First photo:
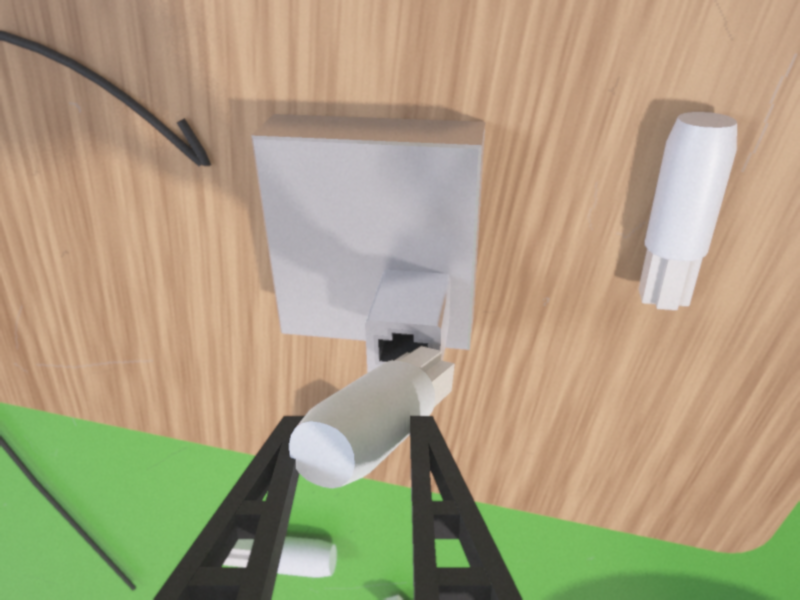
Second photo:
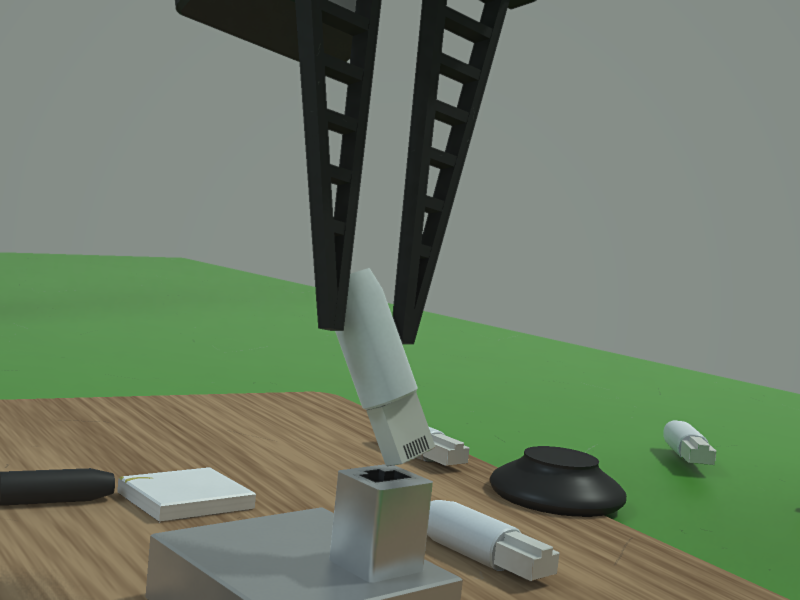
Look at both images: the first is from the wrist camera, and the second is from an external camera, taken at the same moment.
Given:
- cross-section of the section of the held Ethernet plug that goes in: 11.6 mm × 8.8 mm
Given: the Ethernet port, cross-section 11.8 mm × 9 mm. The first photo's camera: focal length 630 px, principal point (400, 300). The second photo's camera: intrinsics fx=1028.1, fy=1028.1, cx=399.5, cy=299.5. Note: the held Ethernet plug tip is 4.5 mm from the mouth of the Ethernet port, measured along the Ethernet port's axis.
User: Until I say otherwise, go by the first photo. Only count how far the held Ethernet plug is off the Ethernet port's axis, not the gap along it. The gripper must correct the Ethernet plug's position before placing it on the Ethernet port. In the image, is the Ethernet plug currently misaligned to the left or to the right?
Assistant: To the right

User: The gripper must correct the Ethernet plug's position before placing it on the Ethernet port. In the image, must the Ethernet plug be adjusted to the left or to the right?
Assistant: To the left

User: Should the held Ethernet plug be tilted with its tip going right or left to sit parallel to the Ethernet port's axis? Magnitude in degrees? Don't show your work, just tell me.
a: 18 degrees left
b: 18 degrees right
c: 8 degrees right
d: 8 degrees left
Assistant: a

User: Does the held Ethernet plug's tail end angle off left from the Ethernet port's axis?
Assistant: Yes

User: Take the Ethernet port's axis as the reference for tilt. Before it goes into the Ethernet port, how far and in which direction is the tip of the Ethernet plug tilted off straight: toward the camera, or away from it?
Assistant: 19° away from the camera

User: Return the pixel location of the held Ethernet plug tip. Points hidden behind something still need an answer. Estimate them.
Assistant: (429, 371)

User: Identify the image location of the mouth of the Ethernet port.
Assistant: (403, 352)

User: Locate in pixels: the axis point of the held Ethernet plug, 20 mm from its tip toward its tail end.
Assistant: (393, 399)

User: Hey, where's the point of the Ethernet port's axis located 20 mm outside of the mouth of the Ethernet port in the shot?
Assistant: (388, 411)

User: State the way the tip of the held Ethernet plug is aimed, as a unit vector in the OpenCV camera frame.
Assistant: [0.41, -0.18, 0.90]

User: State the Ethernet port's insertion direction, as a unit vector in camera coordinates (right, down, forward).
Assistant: [0.16, -0.55, 0.82]

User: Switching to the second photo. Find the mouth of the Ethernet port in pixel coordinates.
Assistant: (385, 476)

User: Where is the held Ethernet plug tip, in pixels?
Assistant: (411, 457)

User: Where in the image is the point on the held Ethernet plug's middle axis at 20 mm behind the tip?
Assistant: (384, 381)

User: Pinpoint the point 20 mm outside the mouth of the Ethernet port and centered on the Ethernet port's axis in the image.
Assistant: (393, 396)

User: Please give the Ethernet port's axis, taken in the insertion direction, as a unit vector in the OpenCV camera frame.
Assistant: [-0.10, 0.99, 0.11]

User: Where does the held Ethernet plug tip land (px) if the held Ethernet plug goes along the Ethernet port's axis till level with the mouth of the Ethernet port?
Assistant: (409, 474)

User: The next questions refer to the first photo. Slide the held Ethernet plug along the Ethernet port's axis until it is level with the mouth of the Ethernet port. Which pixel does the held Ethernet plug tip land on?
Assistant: (431, 358)
